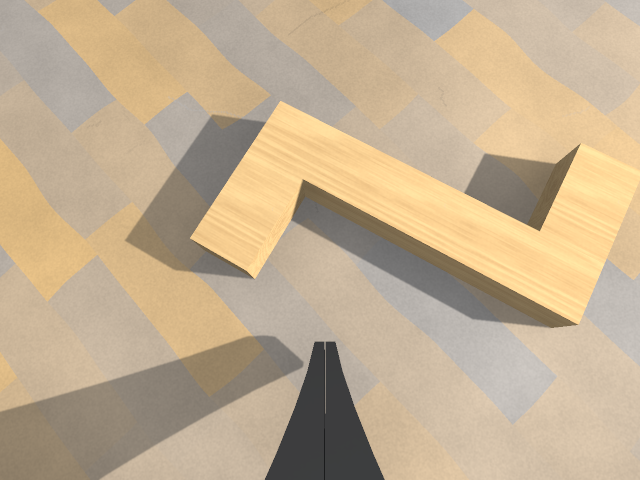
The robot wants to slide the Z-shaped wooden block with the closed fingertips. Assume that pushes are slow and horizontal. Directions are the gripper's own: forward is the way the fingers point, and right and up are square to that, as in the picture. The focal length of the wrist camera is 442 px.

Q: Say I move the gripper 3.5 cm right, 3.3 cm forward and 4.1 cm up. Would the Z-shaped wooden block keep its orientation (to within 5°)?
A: Yes

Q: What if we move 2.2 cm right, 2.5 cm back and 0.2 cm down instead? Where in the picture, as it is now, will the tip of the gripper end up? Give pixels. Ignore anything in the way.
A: [424, 432]
